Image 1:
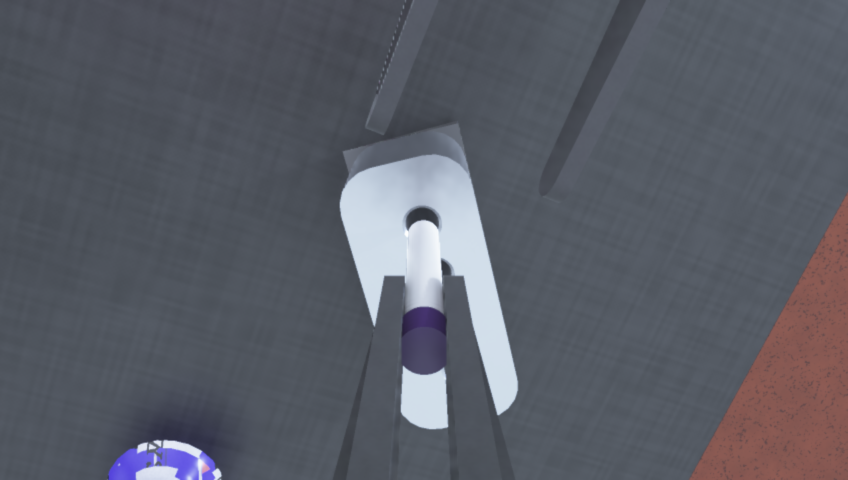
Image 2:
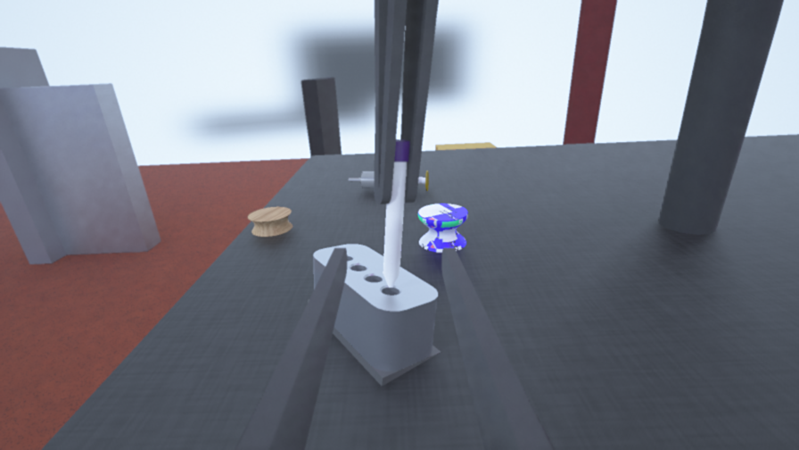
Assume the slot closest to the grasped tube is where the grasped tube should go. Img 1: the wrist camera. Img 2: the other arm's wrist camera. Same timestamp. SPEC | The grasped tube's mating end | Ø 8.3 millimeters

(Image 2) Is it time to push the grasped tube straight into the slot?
Yes. It's lined up and straight, so slide it straight in.
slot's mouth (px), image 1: (422, 224)
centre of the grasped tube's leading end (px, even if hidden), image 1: (423, 226)
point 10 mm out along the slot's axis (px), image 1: (422, 236)
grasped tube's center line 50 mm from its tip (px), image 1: (423, 299)
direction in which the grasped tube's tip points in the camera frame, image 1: [0.00, -0.33, 0.94]
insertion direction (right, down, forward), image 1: [0.00, -0.33, 0.94]
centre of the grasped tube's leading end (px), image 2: (390, 286)
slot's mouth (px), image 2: (390, 290)
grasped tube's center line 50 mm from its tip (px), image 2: (396, 191)
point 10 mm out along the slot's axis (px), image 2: (391, 272)
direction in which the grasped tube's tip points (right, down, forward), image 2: [-0.06, 0.95, 0.32]
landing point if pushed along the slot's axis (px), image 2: (390, 290)
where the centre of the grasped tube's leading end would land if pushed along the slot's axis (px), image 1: (423, 224)
